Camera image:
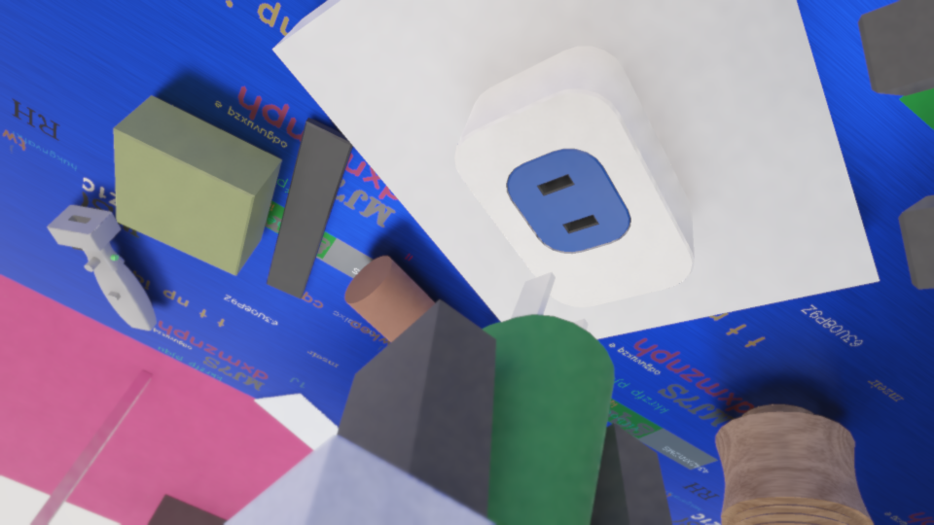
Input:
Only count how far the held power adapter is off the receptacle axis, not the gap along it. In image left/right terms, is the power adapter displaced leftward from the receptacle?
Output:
No
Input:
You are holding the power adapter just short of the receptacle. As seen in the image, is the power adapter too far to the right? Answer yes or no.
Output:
Yes
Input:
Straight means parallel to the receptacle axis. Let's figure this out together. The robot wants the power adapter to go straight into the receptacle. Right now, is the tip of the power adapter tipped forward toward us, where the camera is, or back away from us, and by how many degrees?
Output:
Back away from us, 8 degrees.
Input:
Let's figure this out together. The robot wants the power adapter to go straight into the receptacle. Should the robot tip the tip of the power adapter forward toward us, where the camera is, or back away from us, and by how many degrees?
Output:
Forward toward us, 8 degrees.
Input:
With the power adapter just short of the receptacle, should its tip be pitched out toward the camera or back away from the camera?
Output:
Out toward the camera
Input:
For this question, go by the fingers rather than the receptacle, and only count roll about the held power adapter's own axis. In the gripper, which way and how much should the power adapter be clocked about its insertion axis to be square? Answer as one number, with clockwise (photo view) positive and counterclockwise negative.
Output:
-12°
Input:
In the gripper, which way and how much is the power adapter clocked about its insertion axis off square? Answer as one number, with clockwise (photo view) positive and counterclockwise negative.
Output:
12°
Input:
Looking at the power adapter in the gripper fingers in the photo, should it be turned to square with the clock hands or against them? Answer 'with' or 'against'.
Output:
against
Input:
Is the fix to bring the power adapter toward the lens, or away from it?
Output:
Toward the lens, 1.5 mm.
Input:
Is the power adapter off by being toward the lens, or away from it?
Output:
Away from the lens, 1.5 mm.
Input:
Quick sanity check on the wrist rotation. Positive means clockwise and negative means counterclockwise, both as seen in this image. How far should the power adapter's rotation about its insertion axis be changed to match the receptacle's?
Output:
5°
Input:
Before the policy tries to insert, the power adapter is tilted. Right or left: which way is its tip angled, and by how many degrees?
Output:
Right, 5 degrees
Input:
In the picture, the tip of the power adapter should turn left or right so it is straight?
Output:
left
